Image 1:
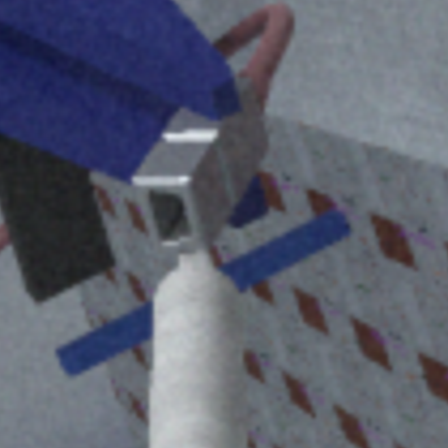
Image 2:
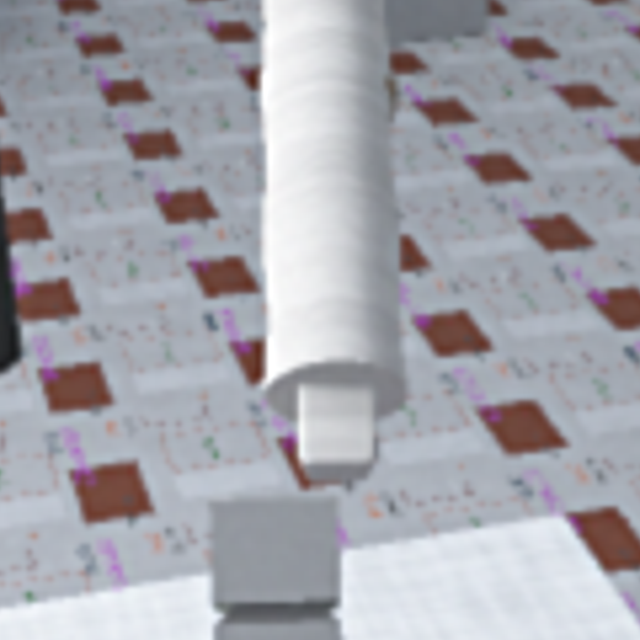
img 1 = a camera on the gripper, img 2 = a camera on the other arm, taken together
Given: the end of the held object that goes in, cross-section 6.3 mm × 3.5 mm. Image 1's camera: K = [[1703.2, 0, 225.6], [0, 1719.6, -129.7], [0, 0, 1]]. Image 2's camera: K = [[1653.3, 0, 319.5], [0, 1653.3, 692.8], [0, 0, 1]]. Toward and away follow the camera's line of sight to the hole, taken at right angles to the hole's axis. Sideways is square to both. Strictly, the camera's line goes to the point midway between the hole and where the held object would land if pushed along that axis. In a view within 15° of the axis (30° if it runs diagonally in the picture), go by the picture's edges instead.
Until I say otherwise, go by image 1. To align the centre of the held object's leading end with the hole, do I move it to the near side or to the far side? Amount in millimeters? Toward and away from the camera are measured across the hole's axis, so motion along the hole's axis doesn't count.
Near side, 1.9 mm
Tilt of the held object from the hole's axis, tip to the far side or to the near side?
Far side
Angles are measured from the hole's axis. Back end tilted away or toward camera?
toward
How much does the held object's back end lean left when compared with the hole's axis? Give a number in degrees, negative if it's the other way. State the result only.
-16.3
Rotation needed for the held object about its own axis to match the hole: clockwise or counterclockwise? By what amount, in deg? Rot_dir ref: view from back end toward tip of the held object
Counterclockwise, 1.2 deg
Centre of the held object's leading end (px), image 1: (199, 272)
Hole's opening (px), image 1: (169, 217)
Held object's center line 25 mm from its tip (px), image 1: (198, 421)
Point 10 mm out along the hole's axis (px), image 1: (136, 271)
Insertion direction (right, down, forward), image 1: [0.33, -0.40, 0.85]
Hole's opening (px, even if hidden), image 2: (273, 501)
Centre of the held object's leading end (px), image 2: (338, 471)
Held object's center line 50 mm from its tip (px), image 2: (324, 6)
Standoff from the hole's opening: 2.8 mm
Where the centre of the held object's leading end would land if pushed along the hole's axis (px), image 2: (340, 506)
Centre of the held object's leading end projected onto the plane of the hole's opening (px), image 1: (208, 257)
